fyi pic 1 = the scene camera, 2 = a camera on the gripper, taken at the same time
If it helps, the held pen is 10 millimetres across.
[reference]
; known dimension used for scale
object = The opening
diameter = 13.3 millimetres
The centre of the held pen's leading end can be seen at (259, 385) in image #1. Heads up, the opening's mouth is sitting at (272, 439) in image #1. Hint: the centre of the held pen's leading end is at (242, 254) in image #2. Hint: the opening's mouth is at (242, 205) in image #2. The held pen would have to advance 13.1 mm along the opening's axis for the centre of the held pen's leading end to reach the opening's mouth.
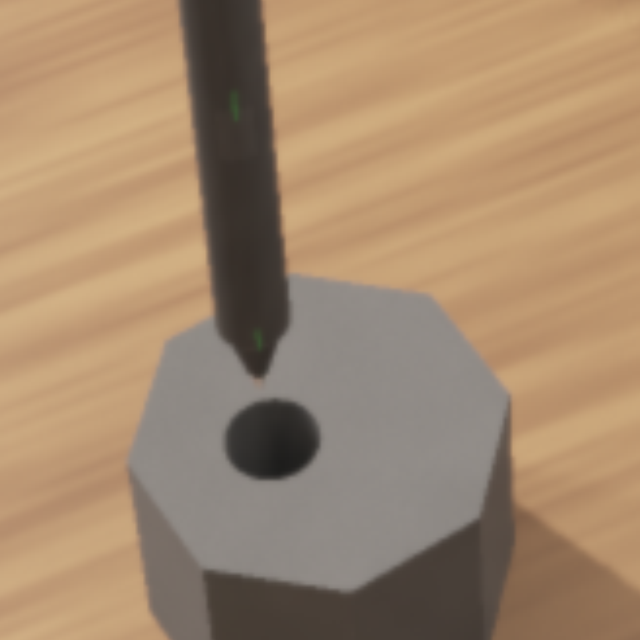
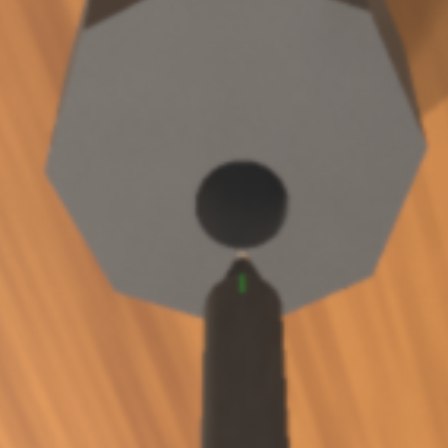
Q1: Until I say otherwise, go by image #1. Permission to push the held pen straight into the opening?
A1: Yes. It's lined up and straight, so push it straight in.
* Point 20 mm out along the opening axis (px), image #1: (263, 356)
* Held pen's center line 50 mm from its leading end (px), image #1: (236, 160)
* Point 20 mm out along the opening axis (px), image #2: (242, 272)
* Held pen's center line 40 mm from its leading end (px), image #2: (244, 412)
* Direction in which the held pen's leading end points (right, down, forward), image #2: [0.00, -0.63, 0.77]
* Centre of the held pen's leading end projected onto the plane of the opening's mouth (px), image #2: (241, 211)
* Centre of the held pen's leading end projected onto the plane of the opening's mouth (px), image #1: (265, 440)
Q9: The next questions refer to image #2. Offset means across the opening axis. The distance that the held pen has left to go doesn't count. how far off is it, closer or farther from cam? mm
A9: farther, 0.9 mm
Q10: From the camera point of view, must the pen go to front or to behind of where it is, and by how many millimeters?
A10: To front, 0.9 mm
